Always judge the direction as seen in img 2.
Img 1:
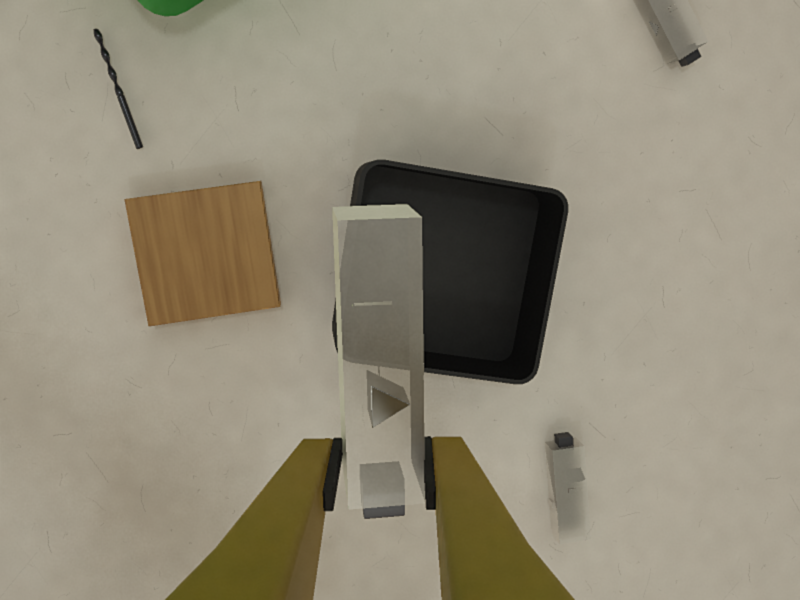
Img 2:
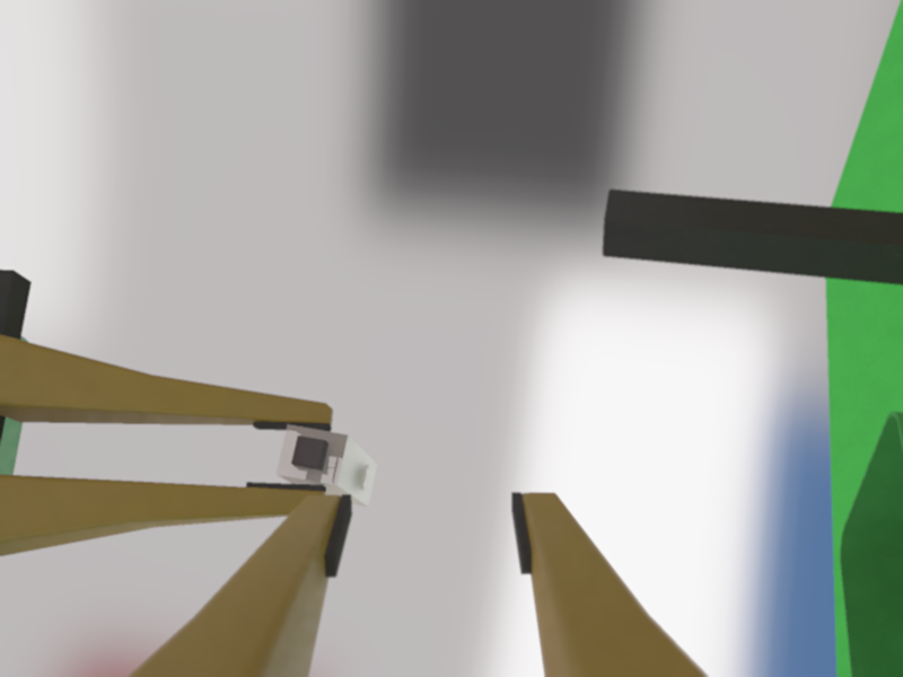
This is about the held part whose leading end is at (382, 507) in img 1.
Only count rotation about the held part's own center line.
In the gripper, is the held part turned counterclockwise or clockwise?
clockwise
